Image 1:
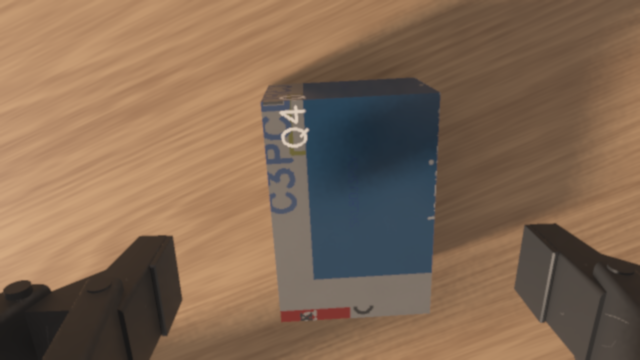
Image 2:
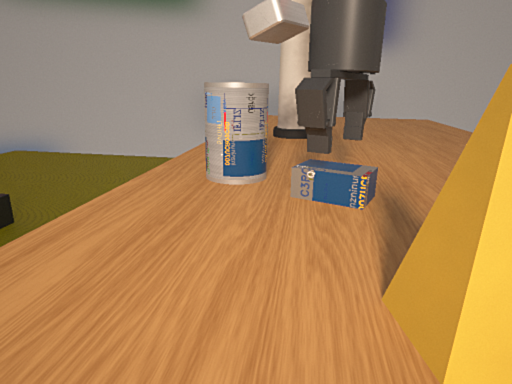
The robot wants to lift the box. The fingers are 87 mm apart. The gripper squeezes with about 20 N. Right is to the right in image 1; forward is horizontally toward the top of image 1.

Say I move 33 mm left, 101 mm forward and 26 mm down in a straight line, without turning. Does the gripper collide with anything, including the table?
Yes.
